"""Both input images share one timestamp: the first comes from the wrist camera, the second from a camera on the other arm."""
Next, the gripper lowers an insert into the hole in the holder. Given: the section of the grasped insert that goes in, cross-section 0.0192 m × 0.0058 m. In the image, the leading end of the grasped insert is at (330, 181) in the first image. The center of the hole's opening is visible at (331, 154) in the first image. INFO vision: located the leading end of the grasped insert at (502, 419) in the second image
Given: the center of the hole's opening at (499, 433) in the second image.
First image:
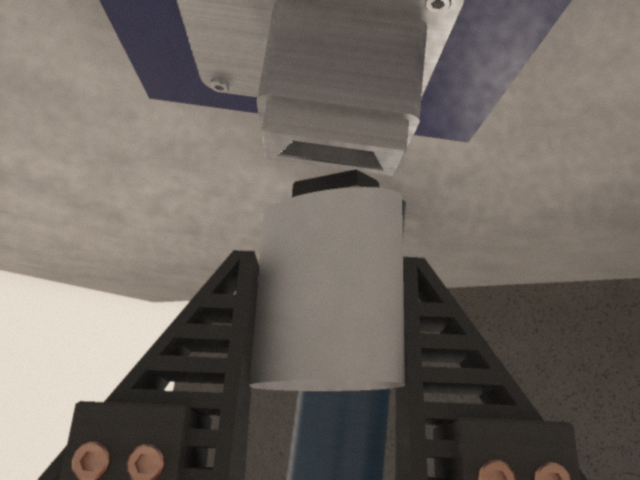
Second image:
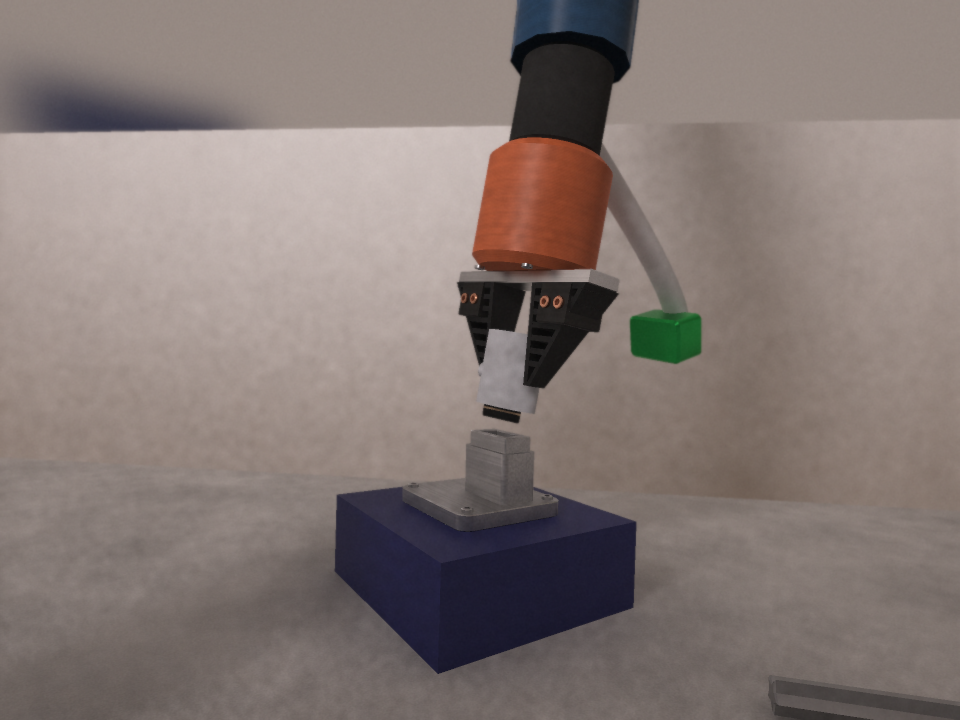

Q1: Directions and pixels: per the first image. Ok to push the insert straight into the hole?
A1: Not yet. Tilt the insert's rear end 5 deg left and 7 deg farther from the camera, pivoting on its leading end. Turn it 29 deg clockwise, as seen from its rear end. Shift the insert 1.2 mm farther from the camera. Then guide it straight in.
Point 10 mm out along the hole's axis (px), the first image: (326, 199)
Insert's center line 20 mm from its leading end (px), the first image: (326, 273)
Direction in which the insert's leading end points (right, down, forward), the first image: [0.04, -0.92, 0.38]
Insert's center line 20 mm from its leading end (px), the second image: (510, 377)
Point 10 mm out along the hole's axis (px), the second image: (500, 411)
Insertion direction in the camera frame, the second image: [-0.03, 1.00, 0.02]
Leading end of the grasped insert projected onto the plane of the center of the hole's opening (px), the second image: (502, 433)
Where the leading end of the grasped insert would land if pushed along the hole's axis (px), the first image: (334, 152)
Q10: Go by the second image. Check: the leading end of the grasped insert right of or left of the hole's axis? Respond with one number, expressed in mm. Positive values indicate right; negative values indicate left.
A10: 1.2
